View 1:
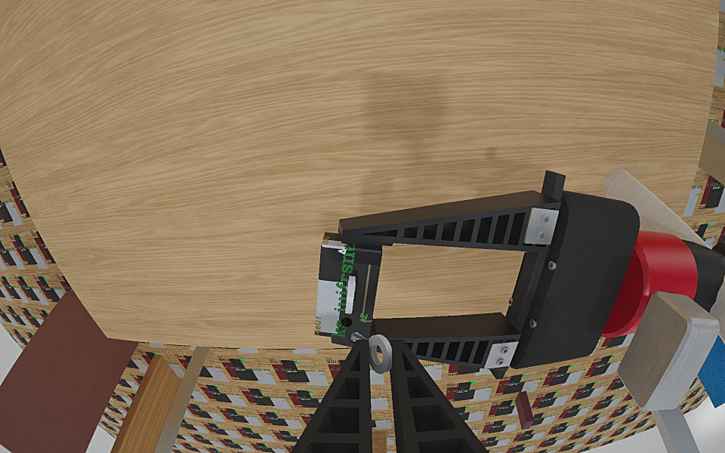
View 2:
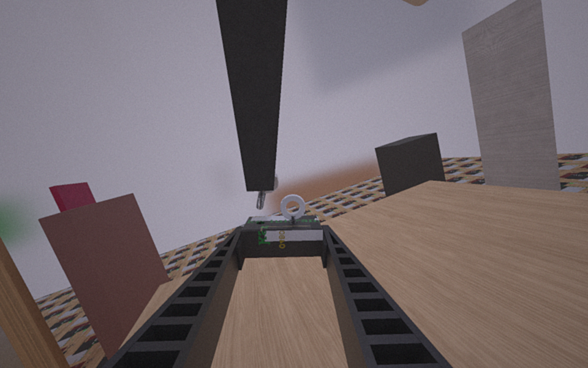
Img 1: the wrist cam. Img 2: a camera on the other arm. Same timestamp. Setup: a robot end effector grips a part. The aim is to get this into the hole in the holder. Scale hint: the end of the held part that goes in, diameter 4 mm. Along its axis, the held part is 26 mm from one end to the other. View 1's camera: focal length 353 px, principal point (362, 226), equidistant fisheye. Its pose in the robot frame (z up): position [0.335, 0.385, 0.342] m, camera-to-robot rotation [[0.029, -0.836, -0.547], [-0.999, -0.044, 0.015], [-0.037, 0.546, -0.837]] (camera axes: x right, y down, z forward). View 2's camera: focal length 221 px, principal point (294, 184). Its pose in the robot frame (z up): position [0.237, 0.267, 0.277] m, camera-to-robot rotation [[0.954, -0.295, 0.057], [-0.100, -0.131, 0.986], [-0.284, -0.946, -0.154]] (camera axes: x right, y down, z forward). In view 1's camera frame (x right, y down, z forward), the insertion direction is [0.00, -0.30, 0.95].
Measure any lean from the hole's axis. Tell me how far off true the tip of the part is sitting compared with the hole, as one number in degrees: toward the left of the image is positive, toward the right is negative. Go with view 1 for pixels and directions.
29°
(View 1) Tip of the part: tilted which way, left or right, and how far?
29° to the left
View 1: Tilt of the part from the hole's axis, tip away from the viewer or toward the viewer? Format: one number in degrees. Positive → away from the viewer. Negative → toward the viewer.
13
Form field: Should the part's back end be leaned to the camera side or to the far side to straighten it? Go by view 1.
The back end should be leaned 13° to the far side.
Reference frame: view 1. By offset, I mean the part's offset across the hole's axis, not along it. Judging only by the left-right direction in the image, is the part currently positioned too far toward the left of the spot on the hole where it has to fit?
No
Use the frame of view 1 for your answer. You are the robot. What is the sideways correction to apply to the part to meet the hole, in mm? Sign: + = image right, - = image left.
-3.8 mm
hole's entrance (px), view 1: (346, 322)
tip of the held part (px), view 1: (355, 336)
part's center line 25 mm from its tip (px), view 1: (389, 361)
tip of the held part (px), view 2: (259, 207)
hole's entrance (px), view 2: (260, 222)
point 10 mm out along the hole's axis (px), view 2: (260, 206)
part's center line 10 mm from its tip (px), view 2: (262, 193)
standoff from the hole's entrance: 0.0103 m
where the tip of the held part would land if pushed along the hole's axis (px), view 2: (260, 225)
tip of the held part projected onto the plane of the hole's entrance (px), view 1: (355, 322)
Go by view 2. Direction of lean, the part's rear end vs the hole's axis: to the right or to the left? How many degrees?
right, 9°
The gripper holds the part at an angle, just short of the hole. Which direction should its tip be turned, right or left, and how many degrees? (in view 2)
Right, 9 degrees
